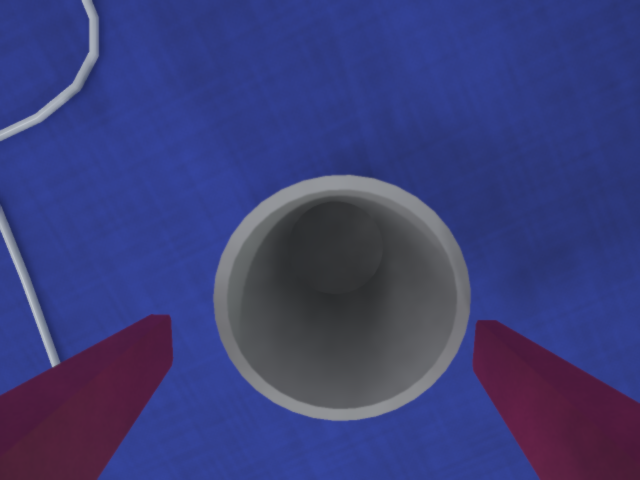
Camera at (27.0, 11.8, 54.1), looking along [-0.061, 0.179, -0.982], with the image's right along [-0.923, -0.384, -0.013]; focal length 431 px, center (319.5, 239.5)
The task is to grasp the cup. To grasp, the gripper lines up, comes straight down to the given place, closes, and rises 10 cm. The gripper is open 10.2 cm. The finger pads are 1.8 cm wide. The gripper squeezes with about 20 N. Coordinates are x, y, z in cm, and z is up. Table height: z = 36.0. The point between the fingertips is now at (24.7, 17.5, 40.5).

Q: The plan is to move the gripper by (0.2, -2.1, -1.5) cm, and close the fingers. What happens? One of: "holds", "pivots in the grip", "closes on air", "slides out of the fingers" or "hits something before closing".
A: holds

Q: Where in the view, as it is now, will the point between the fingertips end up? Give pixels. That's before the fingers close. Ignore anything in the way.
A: (338, 271)

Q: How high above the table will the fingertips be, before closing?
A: 2.9 cm

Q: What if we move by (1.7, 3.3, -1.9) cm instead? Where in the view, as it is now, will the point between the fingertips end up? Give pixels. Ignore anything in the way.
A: (249, 377)
